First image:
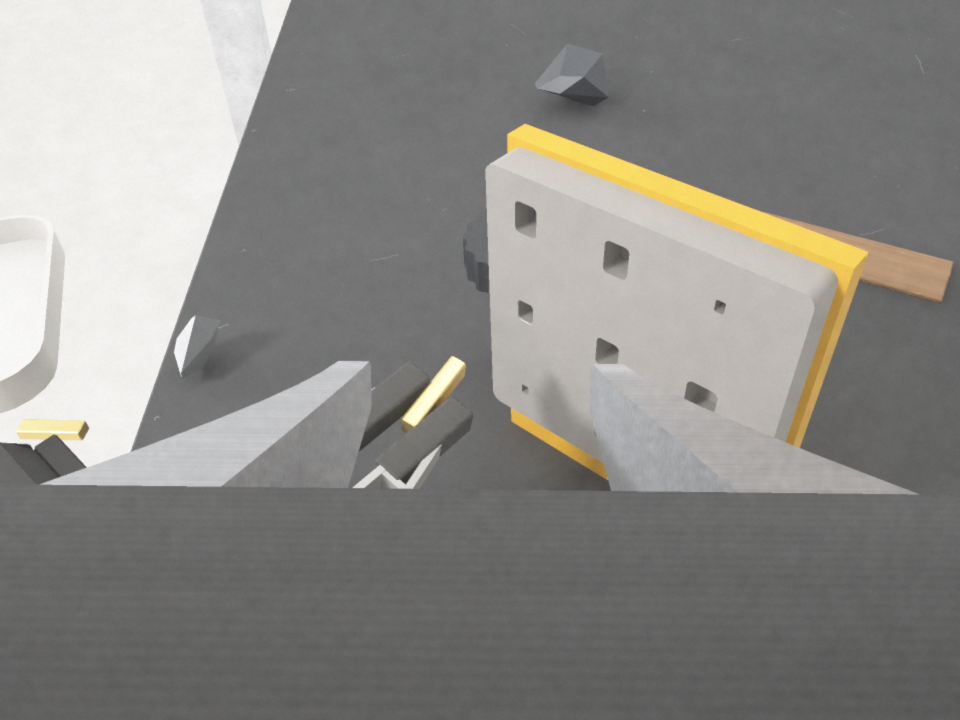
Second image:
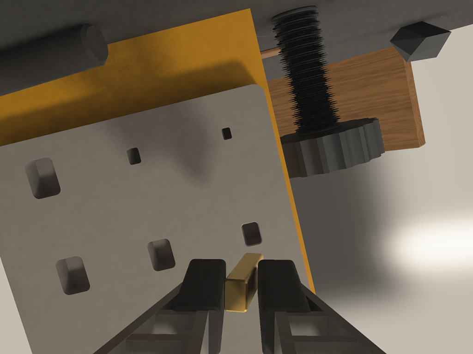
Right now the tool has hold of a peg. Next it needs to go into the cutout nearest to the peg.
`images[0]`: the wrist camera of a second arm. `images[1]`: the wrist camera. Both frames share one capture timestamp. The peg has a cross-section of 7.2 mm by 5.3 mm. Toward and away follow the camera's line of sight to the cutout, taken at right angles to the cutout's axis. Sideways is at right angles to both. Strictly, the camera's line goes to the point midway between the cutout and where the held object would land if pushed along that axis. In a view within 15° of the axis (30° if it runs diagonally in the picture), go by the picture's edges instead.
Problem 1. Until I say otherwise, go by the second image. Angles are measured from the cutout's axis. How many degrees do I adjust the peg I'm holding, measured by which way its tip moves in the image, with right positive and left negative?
-10°
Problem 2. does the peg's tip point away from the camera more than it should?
yes
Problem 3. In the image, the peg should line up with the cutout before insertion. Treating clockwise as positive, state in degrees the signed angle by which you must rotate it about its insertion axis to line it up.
-14°
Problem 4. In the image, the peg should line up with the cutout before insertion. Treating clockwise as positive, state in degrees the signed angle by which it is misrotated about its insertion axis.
+14°
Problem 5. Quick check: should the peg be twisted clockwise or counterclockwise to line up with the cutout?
counterclockwise
